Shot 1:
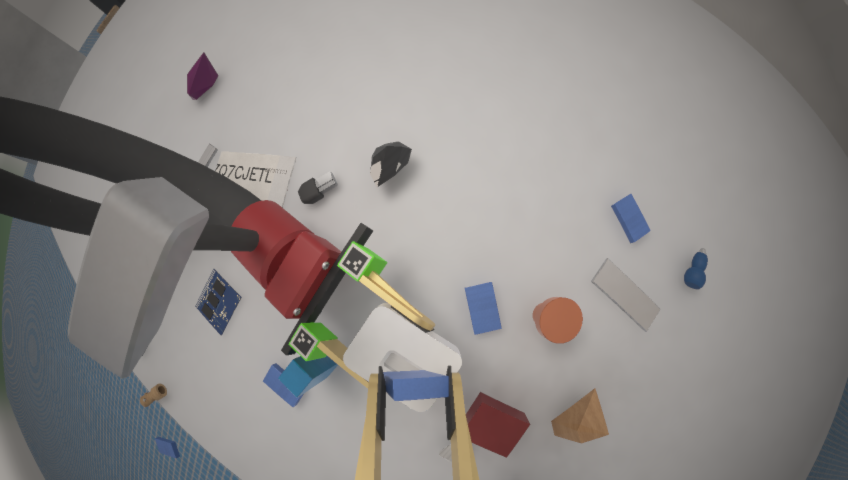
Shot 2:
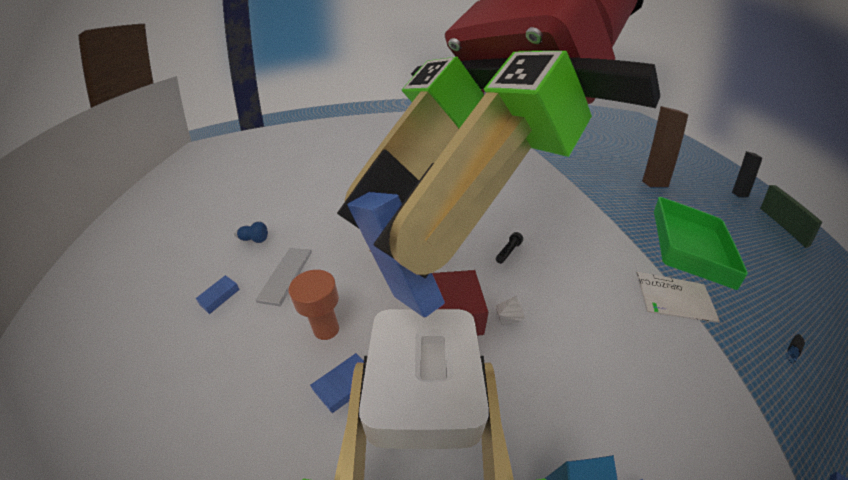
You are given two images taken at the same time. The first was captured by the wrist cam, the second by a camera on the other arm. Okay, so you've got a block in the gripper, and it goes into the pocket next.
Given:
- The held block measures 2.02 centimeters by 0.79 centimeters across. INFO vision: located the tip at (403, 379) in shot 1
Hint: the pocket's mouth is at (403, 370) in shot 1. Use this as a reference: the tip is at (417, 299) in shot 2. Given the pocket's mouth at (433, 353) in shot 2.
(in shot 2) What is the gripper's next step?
Swing the block's tail end 21.2° to the right and 4.8° nearer to the camera, pivoting on its tip. Twist it 34.7° clockwise, as seen from its tail end. Shift the block 5.4 mm to the right and 0.7 mm further from the camera. Then slide it straight in.
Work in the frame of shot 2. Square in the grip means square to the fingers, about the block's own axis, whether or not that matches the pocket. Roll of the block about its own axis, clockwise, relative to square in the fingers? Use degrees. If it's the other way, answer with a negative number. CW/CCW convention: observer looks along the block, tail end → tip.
-1.7
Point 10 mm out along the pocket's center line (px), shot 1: (401, 376)
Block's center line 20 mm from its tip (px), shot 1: (413, 384)
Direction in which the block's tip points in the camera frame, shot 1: [-0.24, 0.32, 0.91]
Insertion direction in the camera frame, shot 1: [0.03, 0.07, 1.00]
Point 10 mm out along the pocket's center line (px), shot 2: (434, 334)
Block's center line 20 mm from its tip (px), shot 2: (391, 245)
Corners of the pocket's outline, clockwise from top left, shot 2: (420, 332), (444, 332), (447, 376), (420, 376)
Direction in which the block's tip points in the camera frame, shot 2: [0.36, 0.85, 0.39]
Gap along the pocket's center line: 26.8 mm
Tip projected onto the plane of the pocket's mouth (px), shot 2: (418, 354)
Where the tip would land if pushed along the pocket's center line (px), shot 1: (408, 362)
